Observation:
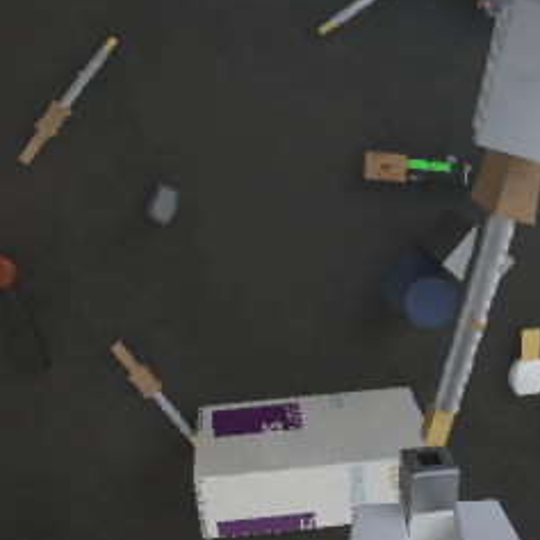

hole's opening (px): (429, 458)
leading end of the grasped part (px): (431, 440)
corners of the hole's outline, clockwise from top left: (415, 453), (437, 451), (444, 464), (421, 466)
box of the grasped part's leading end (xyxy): [419, 433, 444, 446]
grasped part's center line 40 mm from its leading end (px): (499, 213)
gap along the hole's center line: 3.9 mm
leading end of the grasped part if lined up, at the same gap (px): (431, 439)
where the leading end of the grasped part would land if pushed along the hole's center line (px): (430, 459)
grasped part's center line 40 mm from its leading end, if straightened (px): (443, 206)
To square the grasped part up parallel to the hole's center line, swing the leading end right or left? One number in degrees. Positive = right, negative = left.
12
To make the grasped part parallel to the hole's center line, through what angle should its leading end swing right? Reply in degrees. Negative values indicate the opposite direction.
12
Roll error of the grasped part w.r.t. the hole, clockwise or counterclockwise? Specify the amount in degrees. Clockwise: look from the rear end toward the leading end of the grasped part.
Hard to tell from this view: probably between 12 deg clockwise and 35 deg counterclockwise. I'd look again from closer, or from another side.
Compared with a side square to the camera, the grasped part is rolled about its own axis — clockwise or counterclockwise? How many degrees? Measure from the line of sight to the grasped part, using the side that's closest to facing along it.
Hard to tell from this view: somewhere between 9 deg clockwise and 38 deg counterclockwise. A closer look or another angle would help.
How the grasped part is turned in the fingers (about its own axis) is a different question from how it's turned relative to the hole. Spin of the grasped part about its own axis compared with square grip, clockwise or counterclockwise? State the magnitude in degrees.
Unclear from this view: somewhere between 12 deg clockwise and 35 deg counterclockwise. I'd look again from closer, or from another side.
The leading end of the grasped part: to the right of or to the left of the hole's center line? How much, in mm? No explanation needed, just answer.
right, 0.1 mm
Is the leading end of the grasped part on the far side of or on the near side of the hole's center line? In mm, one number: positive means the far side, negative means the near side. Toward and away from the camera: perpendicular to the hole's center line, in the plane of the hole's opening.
-0.1
